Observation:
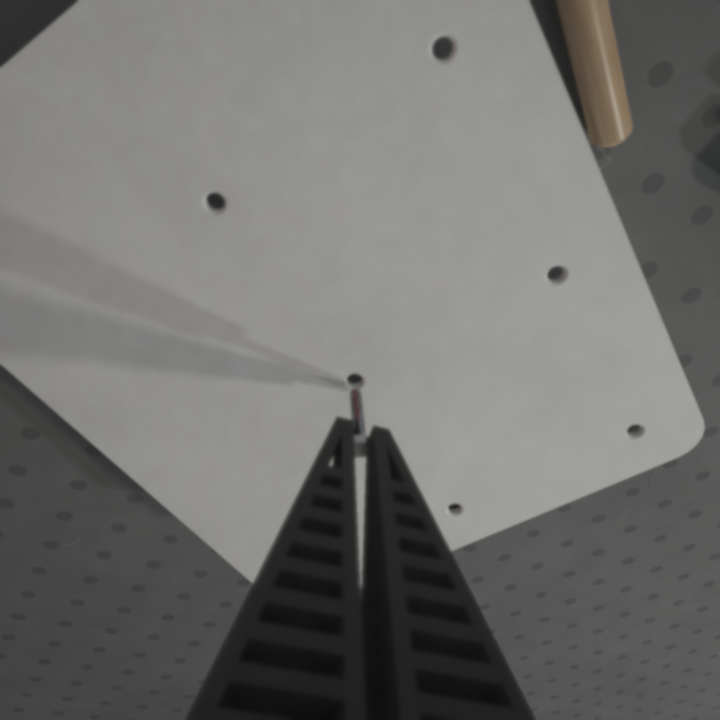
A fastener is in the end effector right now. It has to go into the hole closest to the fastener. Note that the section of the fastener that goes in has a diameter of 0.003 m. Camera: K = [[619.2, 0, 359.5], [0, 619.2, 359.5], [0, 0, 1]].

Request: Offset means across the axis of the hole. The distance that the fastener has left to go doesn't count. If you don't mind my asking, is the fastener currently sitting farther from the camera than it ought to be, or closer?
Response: farther
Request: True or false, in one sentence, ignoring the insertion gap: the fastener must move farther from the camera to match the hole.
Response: False, it must not move farther from the camera.
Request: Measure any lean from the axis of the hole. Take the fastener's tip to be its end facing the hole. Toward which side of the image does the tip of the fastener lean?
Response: Left
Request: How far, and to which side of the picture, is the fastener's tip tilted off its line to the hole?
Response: 2.4° to the left
